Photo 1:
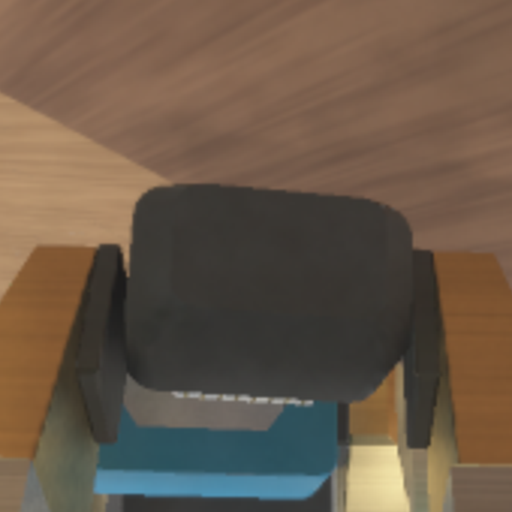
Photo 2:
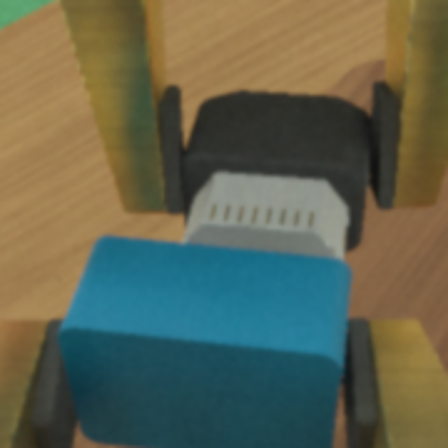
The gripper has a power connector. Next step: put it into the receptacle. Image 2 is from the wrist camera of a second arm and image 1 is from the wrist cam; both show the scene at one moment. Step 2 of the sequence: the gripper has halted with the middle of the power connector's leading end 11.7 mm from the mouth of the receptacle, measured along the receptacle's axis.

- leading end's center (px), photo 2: (260, 258)

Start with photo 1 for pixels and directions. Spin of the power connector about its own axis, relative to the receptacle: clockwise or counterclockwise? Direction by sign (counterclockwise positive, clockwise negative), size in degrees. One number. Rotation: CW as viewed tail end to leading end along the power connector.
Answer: -1
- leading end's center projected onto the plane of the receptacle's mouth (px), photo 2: (247, 317)

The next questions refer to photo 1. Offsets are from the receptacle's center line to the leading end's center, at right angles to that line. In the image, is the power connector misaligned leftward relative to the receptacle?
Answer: No

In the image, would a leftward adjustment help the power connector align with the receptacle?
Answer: Yes

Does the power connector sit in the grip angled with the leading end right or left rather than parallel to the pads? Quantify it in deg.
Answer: left, 9°
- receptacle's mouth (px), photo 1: (204, 380)
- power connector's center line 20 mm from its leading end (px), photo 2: (278, 172)
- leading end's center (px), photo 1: (246, 353)
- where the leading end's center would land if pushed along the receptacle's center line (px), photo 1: (236, 380)

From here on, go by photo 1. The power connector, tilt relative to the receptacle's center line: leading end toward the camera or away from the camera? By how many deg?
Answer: 0°
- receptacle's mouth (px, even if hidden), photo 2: (217, 312)
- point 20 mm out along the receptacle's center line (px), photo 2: (240, 216)
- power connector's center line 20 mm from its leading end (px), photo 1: (265, 297)
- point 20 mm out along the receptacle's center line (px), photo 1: (216, 333)
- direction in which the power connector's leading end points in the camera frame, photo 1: [-0.17, 0.30, 0.94]

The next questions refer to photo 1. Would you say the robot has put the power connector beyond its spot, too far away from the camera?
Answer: Yes

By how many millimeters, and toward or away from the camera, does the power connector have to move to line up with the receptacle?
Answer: 1.3 mm toward the camera.
